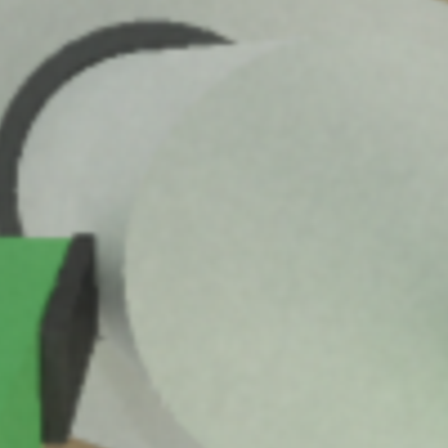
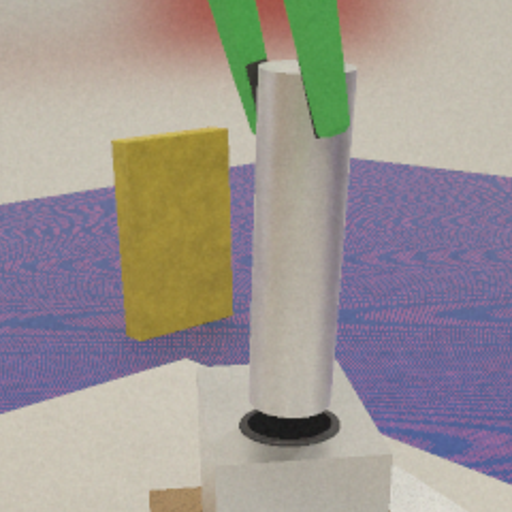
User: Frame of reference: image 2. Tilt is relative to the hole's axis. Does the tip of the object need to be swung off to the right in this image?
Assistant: Yes.
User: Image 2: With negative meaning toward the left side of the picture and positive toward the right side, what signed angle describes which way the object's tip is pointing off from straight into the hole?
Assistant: -2.7°
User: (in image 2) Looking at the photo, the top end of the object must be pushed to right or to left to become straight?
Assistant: left
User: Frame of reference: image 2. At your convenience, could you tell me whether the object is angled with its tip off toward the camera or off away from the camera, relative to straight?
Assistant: Away
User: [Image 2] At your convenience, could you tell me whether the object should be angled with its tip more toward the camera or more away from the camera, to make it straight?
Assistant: Toward
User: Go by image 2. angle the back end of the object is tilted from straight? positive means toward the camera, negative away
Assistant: +4.7°
